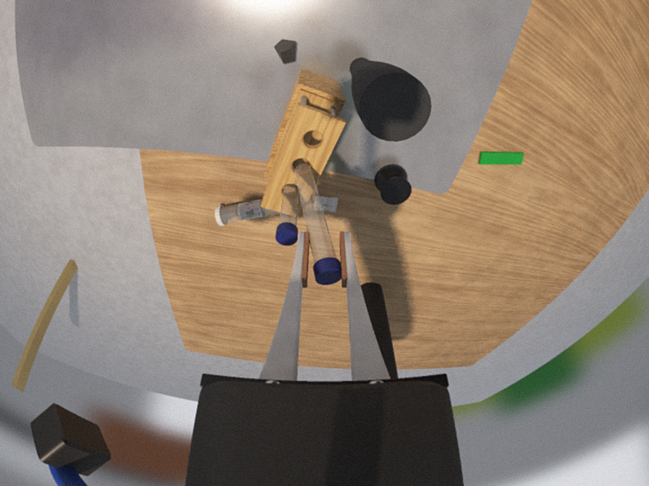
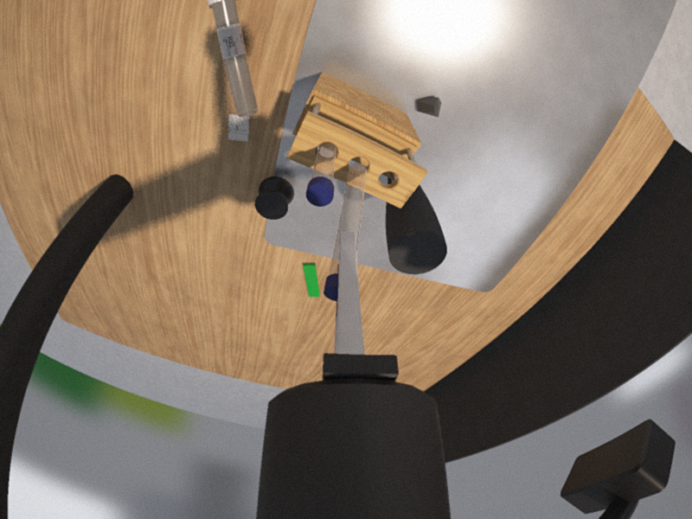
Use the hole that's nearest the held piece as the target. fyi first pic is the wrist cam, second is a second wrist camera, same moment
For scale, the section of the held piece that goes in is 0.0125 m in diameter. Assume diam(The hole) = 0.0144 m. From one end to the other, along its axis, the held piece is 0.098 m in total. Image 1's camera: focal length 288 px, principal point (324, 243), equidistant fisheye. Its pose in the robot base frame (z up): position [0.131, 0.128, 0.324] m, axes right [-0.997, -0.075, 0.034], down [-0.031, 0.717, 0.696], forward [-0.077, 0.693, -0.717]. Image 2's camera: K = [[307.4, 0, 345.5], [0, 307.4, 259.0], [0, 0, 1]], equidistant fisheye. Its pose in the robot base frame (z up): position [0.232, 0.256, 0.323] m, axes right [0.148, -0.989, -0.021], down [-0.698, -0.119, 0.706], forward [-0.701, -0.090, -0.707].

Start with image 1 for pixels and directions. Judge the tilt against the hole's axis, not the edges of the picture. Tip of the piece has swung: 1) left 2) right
1

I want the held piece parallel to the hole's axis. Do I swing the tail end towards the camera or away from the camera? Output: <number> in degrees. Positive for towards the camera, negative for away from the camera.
4.2

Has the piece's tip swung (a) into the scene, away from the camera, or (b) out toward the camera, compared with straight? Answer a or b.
b
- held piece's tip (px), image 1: (302, 169)
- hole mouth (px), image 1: (301, 167)
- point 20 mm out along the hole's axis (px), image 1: (300, 181)
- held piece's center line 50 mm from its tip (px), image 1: (313, 214)
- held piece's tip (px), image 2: (357, 170)
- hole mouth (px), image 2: (358, 166)
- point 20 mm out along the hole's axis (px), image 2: (358, 180)
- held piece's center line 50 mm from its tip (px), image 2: (349, 222)
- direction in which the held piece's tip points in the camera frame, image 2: [0.12, -0.80, 0.59]
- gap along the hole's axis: 3.1 mm
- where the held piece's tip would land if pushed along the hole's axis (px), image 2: (357, 168)
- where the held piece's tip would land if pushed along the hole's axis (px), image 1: (302, 167)
